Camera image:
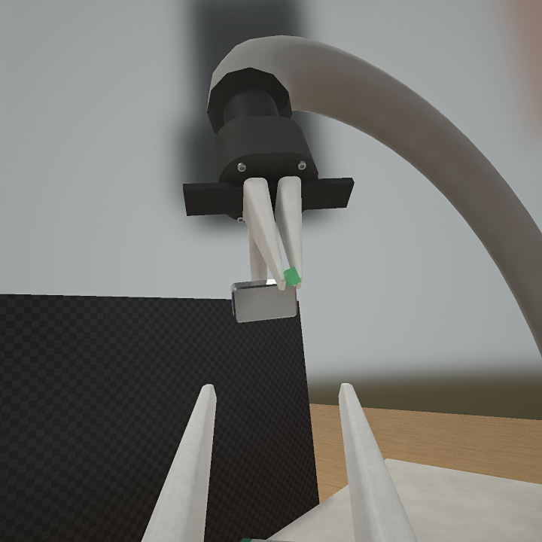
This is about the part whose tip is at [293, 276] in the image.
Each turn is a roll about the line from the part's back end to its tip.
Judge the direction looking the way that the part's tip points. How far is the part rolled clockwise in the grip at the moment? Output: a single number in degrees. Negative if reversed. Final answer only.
20.3
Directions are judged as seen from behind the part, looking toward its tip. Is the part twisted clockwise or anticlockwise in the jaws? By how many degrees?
Clockwise, 20.3 degrees
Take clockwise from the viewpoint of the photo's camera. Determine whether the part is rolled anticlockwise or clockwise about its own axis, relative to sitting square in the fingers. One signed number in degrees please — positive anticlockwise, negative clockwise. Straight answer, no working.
20.3
